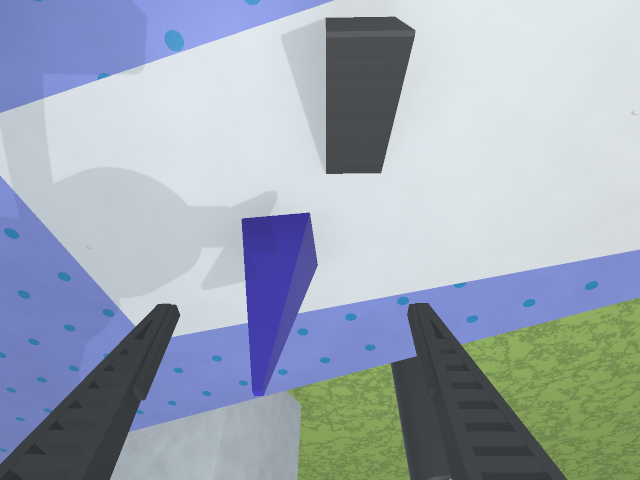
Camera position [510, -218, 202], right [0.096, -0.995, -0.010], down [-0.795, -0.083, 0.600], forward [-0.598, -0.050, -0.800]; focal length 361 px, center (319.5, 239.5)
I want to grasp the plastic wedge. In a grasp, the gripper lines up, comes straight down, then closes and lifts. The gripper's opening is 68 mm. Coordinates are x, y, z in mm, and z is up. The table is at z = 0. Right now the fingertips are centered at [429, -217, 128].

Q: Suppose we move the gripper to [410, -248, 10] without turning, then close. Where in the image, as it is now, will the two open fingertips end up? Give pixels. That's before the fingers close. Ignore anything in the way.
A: [300, 184] and [414, 183]

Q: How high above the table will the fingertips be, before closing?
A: 10 mm

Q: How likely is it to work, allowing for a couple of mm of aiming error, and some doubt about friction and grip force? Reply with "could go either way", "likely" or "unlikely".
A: unlikely

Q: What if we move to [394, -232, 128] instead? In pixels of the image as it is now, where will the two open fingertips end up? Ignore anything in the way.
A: [235, 378] and [426, 378]

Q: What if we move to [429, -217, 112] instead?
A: [194, 273] and [398, 272]
